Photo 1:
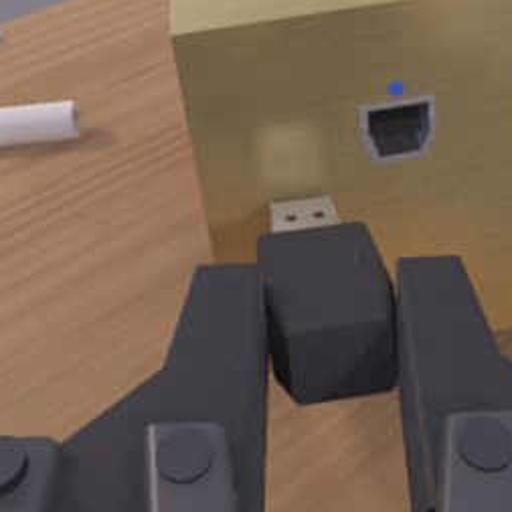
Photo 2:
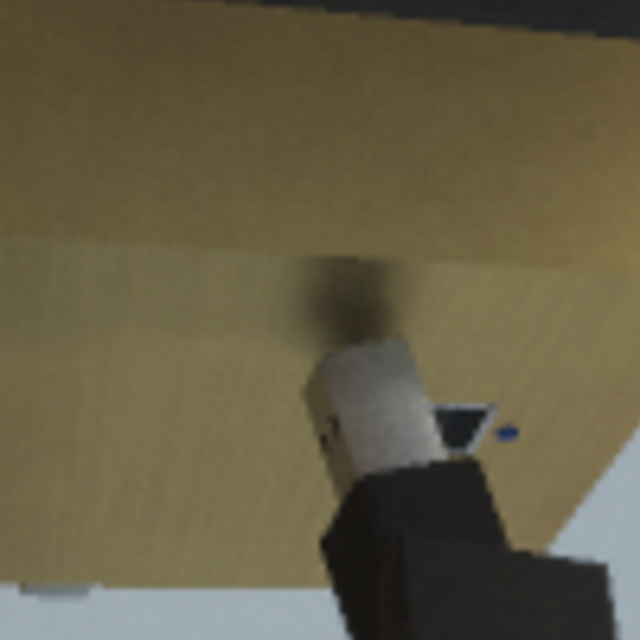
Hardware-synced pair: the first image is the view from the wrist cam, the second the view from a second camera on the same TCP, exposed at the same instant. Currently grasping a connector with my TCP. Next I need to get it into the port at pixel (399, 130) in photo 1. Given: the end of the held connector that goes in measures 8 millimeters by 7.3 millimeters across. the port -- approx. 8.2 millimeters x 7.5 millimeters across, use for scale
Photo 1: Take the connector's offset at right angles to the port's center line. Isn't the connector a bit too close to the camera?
No
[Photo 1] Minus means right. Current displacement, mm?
16.1 mm
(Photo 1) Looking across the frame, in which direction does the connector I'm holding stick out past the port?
To the left.
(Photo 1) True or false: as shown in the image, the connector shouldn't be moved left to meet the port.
True
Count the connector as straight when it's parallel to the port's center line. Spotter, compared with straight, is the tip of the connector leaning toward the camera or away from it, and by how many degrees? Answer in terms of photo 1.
Away from the camera, 13.6°
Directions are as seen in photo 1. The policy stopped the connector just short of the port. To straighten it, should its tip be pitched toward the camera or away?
Its tip should be pitched toward the camera.
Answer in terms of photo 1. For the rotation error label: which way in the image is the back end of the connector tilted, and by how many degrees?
Right, 3.4°
